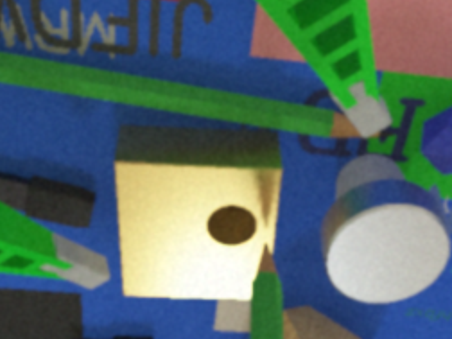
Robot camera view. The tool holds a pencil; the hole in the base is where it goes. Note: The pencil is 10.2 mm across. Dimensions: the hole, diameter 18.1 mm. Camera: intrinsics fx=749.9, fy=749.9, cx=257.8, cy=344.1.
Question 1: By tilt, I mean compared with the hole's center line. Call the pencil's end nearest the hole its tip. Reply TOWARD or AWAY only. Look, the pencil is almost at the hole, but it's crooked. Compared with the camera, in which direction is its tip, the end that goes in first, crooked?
AWAY
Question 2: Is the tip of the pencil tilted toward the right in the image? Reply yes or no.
yes
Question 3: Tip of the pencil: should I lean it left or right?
Left.
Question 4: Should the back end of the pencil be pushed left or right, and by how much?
Right, 2°
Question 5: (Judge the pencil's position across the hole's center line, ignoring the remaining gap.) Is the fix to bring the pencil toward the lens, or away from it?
Toward the lens, 5 mm.
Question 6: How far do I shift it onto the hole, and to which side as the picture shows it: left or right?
12 mm to the left
